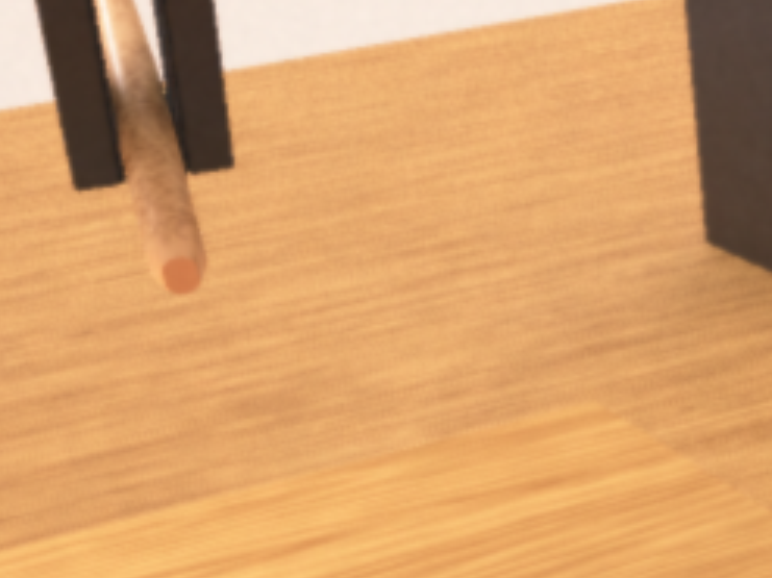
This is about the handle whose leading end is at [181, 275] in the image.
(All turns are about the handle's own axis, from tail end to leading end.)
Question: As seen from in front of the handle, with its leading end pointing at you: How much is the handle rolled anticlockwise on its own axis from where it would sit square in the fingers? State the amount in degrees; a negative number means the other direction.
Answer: +4.9
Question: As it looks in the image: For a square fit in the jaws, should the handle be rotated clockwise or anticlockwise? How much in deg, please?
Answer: clockwise, 4.9°
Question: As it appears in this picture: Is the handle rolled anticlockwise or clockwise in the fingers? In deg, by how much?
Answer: anticlockwise, 4.9°
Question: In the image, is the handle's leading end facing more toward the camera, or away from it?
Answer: toward
